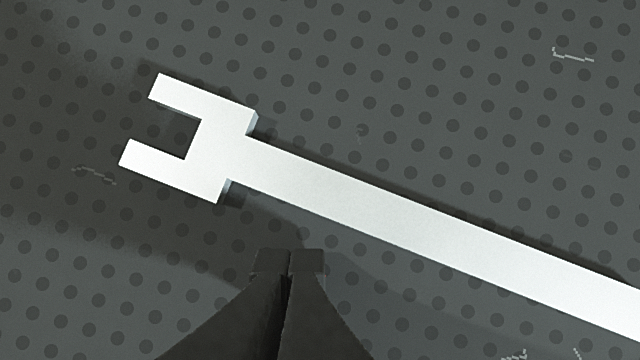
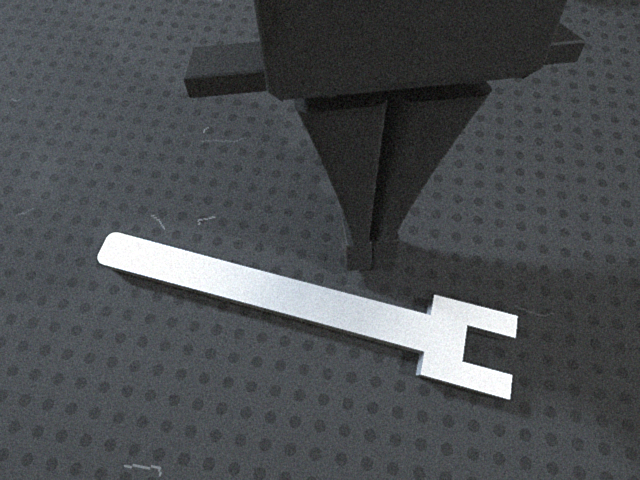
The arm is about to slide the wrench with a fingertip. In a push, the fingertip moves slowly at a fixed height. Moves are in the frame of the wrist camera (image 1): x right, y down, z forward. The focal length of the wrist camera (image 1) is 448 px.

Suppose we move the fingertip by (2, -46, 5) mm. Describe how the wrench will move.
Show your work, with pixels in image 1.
The push goes from (291, 276) to (298, 132).
In image 1, it goes mostly up.
The center of mass is at (368, 210).
The push's line passes left of the center of mass.
Pushing up, left of the center of mass, turns it clockwise.
Answer: It slides, and turns clockwise by about 20° (seen from above).

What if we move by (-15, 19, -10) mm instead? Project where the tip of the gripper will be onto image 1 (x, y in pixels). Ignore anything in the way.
(237, 346)
